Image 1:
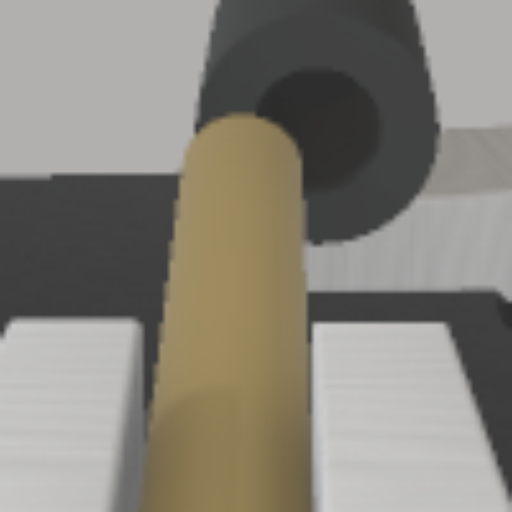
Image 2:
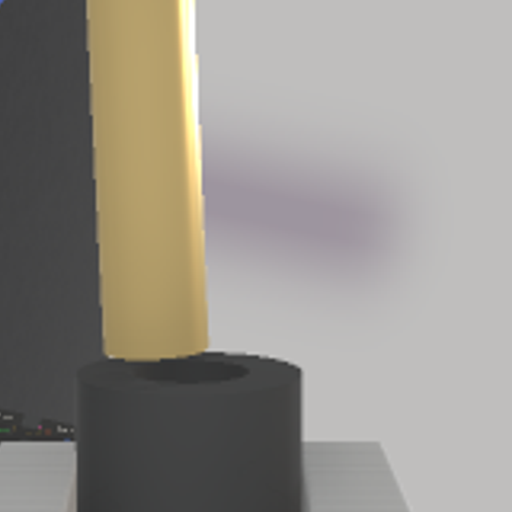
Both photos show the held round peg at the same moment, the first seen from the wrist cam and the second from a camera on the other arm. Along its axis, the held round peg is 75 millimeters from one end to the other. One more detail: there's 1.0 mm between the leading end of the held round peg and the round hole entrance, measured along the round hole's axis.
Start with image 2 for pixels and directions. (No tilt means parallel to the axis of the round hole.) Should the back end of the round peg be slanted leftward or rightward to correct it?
It should be slanted rightward.
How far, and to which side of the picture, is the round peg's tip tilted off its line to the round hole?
2.6° to the right
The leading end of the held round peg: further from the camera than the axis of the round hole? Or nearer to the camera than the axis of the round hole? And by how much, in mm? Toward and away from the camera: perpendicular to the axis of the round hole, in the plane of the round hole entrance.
further, 7.1 mm
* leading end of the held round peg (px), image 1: (242, 171)
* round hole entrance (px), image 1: (316, 130)
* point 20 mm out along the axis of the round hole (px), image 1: (318, 211)
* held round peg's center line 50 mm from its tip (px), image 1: (228, 468)
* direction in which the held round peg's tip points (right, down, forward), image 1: [0.04, -0.25, 0.97]
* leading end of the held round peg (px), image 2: (156, 349)
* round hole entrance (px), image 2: (189, 371)
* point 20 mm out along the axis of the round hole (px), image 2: (189, 172)
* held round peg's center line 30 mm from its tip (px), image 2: (143, 66)
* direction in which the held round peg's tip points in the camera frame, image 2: [0.04, 1.00, 0.05]
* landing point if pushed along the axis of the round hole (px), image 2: (156, 359)
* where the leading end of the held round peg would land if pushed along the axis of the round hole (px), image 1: (242, 167)
